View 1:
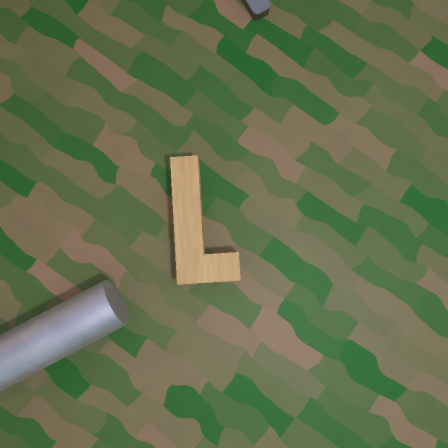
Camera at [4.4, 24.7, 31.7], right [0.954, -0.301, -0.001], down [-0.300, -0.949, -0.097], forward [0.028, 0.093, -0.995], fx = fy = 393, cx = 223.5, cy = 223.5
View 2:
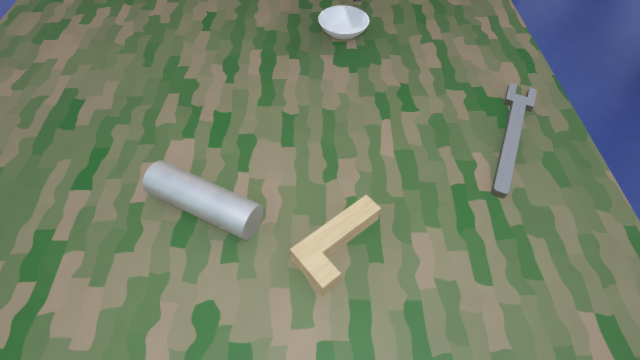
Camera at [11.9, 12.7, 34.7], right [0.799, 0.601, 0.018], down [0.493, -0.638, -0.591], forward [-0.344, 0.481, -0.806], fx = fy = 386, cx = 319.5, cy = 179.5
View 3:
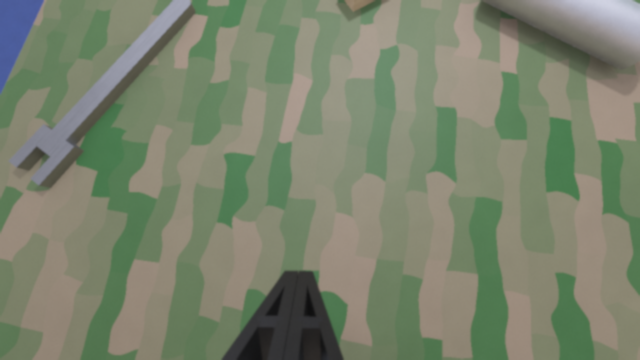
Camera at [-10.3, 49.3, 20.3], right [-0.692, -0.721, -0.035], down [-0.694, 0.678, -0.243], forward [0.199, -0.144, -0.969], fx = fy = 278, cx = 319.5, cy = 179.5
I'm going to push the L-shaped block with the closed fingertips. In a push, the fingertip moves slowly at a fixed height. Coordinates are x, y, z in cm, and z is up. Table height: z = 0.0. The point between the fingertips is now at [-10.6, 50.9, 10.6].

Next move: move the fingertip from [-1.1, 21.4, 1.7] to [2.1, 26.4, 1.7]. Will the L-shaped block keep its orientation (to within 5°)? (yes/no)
yes
